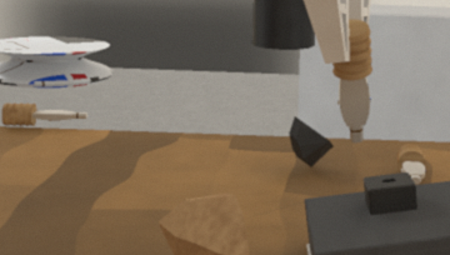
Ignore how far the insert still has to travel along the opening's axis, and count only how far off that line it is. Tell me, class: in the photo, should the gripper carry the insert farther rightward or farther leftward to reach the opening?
It should carry it farther rightward.

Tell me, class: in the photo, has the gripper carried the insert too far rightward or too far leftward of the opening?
It has carried it too far leftward.

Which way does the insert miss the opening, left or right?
left

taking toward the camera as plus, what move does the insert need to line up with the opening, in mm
+2.2 mm

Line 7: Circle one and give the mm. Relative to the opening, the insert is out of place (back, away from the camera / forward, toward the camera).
Back, away from the camera, 2.2 mm

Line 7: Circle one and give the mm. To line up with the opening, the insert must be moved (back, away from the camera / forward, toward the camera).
Forward, toward the camera, 2.2 mm

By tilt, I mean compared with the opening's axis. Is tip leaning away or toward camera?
away

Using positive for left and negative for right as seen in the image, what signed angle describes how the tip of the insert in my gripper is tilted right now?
2°

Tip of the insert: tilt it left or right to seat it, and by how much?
Right by 2°

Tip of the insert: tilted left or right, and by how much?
Left by 2°
